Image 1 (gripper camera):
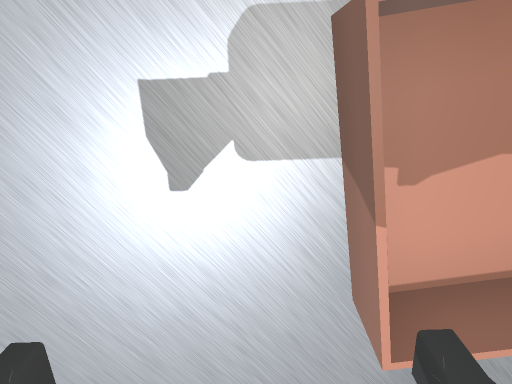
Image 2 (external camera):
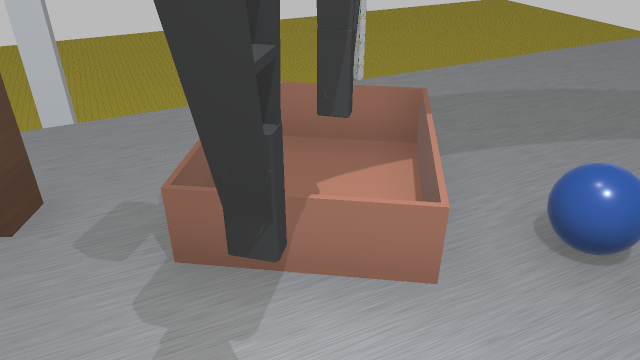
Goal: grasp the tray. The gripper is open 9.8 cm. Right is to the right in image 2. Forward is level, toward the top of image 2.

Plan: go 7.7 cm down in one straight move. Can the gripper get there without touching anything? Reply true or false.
false
